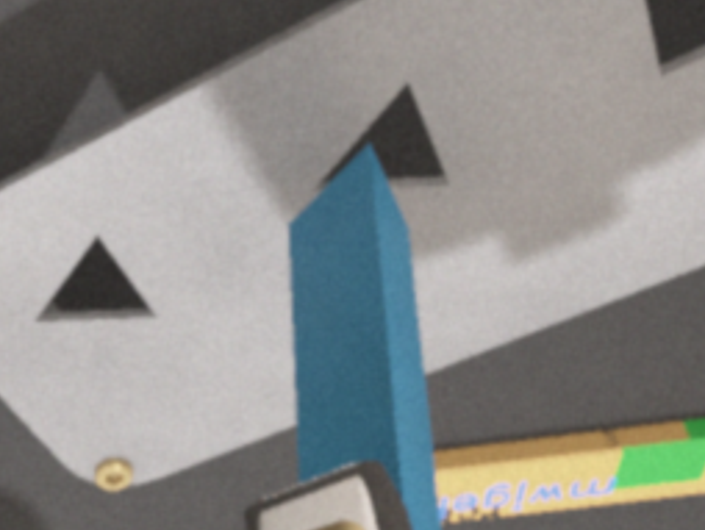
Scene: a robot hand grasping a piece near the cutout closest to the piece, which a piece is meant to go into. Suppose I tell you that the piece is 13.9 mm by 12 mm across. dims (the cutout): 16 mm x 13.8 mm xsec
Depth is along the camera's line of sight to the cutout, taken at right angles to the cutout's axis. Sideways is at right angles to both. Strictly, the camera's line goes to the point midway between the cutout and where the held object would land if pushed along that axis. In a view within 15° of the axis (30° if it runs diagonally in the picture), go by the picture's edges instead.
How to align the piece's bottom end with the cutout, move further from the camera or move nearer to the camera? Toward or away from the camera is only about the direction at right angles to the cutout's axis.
nearer
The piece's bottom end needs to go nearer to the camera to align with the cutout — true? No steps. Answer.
yes
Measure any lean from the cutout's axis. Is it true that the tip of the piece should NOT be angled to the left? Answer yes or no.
no
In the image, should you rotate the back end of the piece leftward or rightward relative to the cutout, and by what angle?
Rightward, 7°
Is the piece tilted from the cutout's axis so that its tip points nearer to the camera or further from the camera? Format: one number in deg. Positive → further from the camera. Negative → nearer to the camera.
-2
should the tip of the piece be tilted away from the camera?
yes
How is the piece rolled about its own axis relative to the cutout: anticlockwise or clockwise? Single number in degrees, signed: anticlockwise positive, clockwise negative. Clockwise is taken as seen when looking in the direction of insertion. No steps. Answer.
0
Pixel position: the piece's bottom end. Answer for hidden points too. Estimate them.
(354, 197)
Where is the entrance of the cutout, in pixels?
(389, 154)
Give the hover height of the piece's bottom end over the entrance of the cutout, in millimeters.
3.5
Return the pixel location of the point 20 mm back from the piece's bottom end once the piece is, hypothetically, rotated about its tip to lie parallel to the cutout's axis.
(388, 322)
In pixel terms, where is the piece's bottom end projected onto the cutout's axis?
(395, 173)
